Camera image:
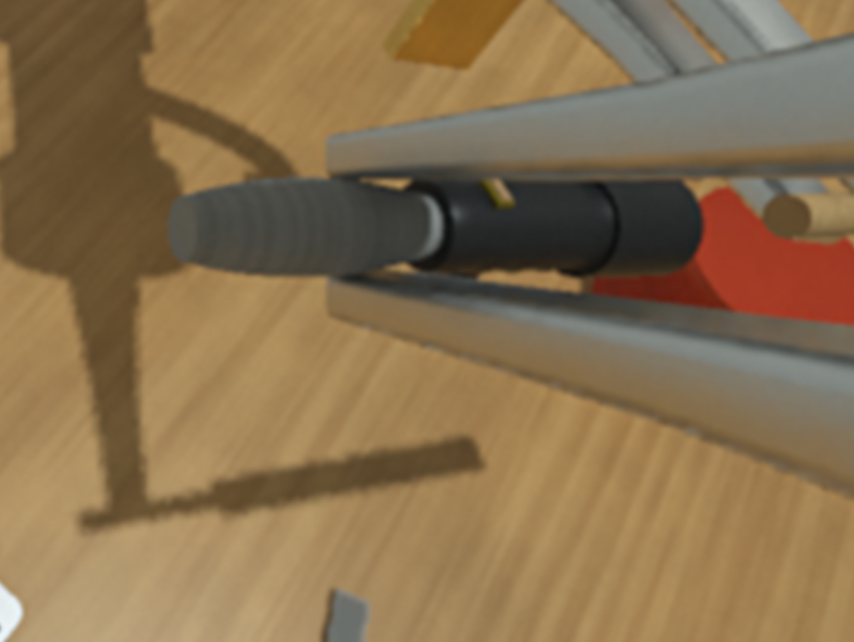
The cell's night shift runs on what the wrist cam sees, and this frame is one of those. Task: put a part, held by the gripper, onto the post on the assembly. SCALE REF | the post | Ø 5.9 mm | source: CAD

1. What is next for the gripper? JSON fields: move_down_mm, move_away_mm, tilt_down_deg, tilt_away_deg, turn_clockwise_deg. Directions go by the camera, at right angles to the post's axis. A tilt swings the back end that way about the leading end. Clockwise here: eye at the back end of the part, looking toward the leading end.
{"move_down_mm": 0.0, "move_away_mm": 0.0, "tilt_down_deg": 1, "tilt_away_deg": -5, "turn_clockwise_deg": 0}
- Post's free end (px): (786, 216)
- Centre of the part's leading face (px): (654, 222)
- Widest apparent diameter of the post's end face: 50 px
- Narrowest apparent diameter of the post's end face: 44 px
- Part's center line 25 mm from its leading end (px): (484, 224)
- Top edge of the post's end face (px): (784, 194)
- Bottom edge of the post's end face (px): (789, 238)
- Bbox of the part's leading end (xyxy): [608, 169, 705, 275]
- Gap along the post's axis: 2.51 cm
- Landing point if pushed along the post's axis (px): (786, 216)
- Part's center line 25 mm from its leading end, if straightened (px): (500, 229)
